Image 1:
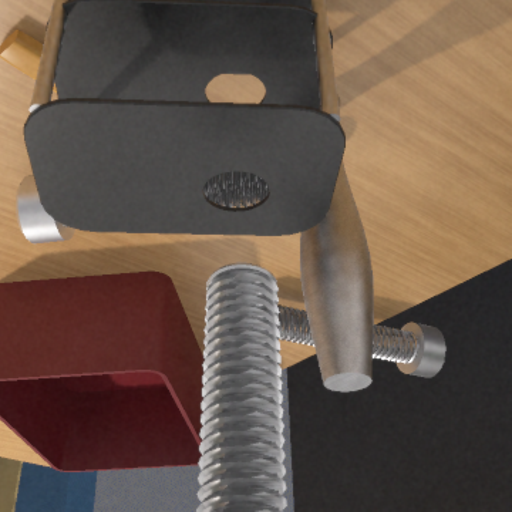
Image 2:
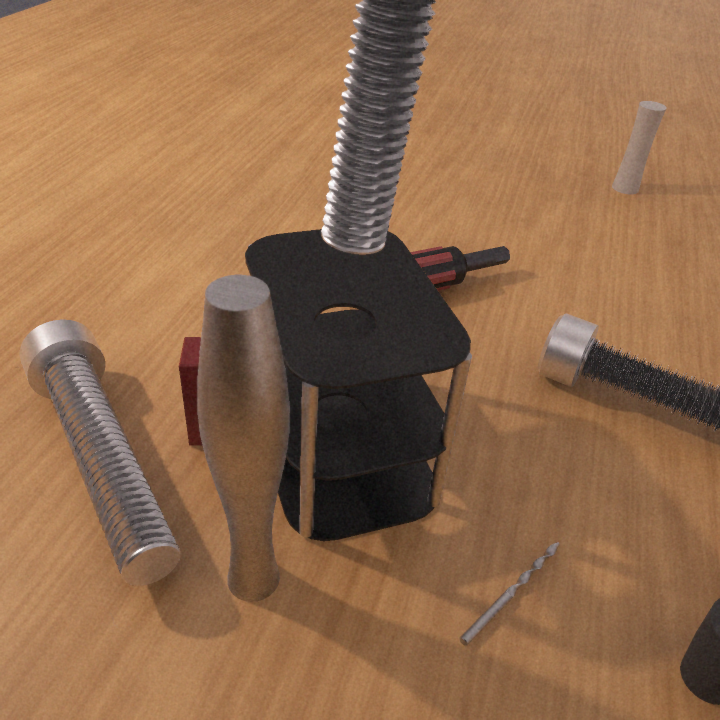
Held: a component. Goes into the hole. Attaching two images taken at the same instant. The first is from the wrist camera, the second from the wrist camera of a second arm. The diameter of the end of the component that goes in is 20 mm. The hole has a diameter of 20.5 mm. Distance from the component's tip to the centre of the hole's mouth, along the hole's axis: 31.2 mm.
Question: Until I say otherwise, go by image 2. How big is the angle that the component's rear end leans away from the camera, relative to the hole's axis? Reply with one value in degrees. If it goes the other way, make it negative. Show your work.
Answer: If it were straight, the component would be seen about 60° from end-on
It's seen about 63° from end-on
Its rear end leans 63 - 60 = 3° away from the camera, so its leading end points towards the camera
Final answer: 3
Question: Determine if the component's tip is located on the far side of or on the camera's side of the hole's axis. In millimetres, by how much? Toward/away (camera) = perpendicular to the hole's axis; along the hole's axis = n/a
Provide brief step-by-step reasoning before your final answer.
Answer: Image 2: leading end at x=352, y=240, hole at x=345, y=321
Image 1: leading end at x=242, y=282, hole at x=236, y=192
Let g be the gap along the axis, d the offset away from image 2's camera, and s the offset to the right in image 2
s ≈ 0.6 mm
In image 2 it looks 24.3 mm out along the axis: 0.8 g + 0.6 d = 24.3
In image 1 it looks 1.3 mm across the axis (right is positive): -0.92 d + 0.4 s = 1.3
Solving: g = 31.2 mm, d = -1.2 mm
Final answer: camera's side, 1.2 mm
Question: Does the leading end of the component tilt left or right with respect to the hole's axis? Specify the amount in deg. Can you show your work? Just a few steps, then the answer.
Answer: Leading end at x=352, y=240
50 mm back along its center line: x=384, y=66
If it were straight, that would be at x=364, y=66
The difference has a component of 20.3 px right
At about 3.93 px/mm, that's 20.3 / 3.93 = 5.2 mm
Its rear end leans asin(5.2 / 50) = 6° that way, so its leading end points left
Final answer: left, 6 degrees
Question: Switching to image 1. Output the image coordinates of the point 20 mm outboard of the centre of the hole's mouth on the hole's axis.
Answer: x=237, y=248
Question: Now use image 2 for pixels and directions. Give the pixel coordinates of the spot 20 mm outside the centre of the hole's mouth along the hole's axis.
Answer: x=348, y=269
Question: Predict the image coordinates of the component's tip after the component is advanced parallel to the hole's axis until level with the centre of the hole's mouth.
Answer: x=347, y=323
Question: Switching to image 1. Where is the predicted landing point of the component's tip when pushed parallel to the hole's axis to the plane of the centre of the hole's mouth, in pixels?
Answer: x=240, y=191
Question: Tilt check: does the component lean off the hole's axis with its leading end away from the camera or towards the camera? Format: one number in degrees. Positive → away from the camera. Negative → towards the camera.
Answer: 7
